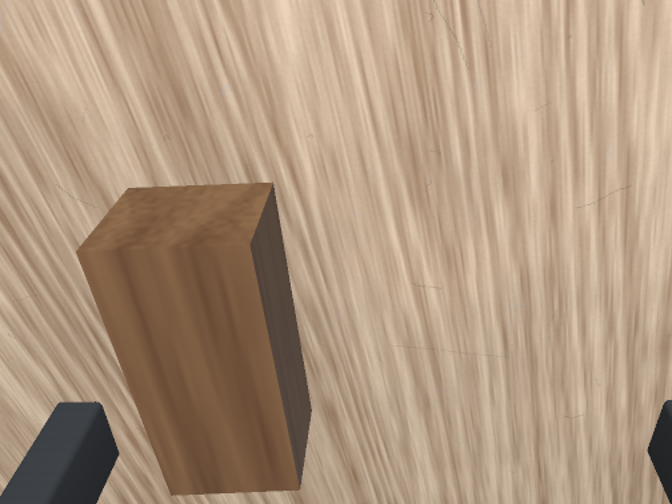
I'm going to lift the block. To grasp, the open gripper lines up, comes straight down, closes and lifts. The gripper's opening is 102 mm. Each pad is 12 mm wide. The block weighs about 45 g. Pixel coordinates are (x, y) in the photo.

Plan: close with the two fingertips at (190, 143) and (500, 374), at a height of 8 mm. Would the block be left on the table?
Yes.
